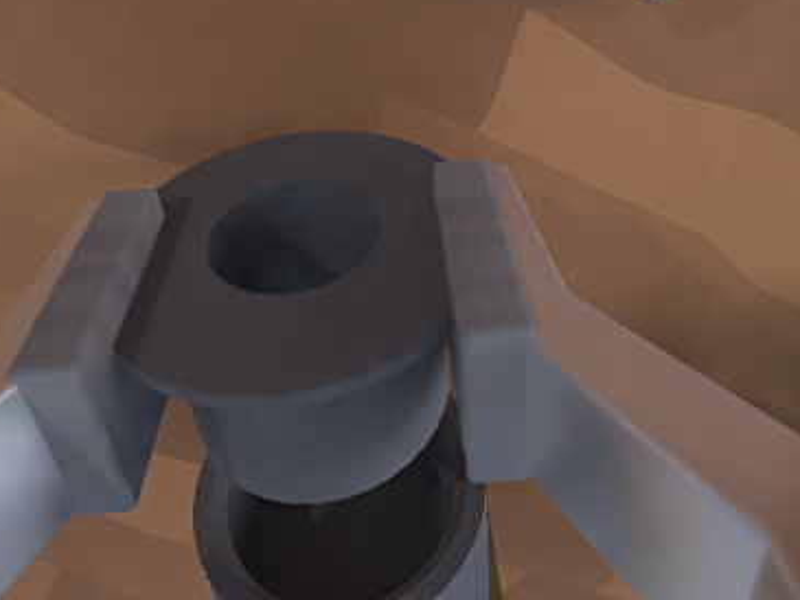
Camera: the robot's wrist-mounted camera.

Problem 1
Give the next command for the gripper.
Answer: It's lined up and straight, so push it straight in.
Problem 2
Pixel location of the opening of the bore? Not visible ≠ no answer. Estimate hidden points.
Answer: [339, 474]
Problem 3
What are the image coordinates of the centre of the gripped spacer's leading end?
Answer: [323, 379]
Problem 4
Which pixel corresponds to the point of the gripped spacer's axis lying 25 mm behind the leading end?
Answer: [297, 245]
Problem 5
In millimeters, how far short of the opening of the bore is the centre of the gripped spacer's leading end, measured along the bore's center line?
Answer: 22.0 mm
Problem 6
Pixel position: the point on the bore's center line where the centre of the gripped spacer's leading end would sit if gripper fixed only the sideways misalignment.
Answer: [322, 379]
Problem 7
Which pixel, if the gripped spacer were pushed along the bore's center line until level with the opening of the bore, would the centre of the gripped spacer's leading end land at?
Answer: [341, 473]
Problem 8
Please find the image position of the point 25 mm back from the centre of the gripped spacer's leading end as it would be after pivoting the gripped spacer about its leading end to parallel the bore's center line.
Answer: [299, 245]
